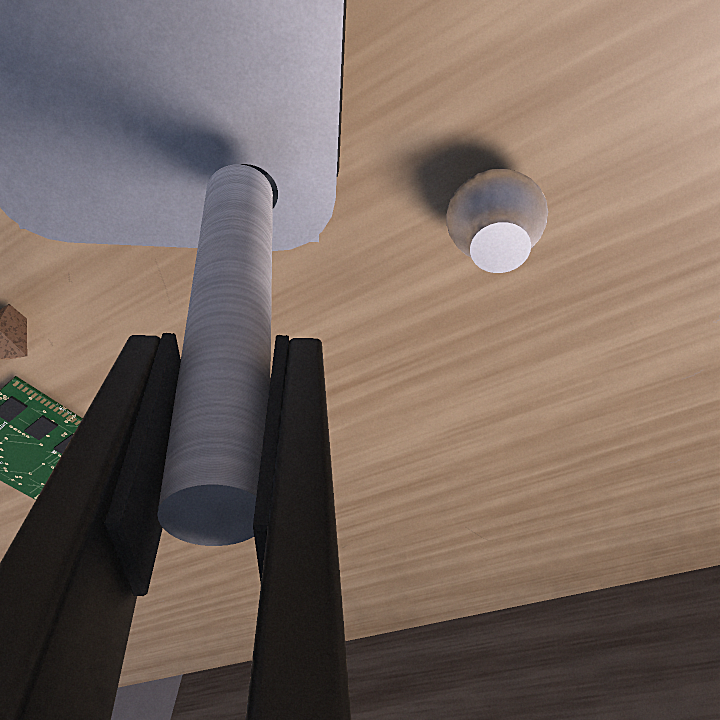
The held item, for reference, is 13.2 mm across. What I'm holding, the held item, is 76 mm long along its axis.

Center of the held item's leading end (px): (239, 194)
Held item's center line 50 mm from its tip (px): (225, 367)
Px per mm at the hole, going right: 4.6
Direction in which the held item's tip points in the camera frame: [-0.08, -0.69, 0.72]
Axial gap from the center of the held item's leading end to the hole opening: 11 mm

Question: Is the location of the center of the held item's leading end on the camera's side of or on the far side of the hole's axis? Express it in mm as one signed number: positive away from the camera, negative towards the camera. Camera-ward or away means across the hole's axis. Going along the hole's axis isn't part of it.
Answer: -6

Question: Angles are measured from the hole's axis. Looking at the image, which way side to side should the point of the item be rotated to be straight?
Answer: Right
